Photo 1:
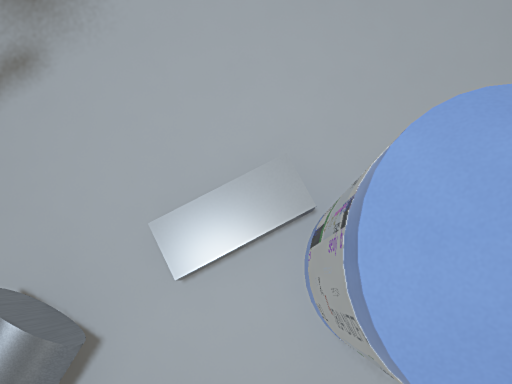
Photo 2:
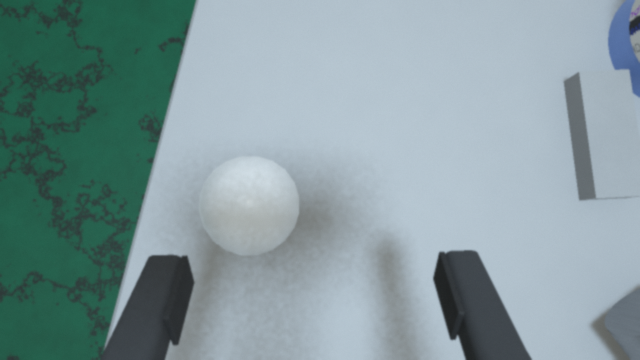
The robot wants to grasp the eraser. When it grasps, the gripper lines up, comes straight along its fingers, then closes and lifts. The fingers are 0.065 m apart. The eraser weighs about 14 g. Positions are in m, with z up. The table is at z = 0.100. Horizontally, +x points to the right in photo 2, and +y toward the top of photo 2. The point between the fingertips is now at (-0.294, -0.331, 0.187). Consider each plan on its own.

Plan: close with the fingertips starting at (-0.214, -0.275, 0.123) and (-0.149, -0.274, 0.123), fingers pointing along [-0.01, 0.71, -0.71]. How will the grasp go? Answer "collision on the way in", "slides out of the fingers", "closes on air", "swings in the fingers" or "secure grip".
closes on air

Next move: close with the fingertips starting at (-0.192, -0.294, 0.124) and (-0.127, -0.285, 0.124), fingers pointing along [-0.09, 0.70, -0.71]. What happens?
The fingers miss it, and close on air.

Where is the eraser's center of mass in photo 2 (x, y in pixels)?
(603, 135)

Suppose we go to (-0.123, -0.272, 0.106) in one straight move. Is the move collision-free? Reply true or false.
false

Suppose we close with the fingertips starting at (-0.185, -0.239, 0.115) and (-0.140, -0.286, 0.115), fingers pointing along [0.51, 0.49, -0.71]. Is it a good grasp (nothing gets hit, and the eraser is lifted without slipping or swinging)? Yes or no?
No

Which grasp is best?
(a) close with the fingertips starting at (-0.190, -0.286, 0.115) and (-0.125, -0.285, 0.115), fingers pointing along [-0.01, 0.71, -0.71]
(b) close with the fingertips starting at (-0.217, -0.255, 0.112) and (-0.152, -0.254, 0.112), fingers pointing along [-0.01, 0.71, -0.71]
(a)

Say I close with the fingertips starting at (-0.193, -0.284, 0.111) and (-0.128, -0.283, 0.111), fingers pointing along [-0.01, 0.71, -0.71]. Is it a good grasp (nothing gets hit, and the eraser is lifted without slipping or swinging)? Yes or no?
Yes

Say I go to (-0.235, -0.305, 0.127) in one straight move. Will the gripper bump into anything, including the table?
No.

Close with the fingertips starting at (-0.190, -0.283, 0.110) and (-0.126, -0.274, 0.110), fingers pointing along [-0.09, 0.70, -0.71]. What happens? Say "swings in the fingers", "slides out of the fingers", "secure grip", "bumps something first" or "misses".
secure grip
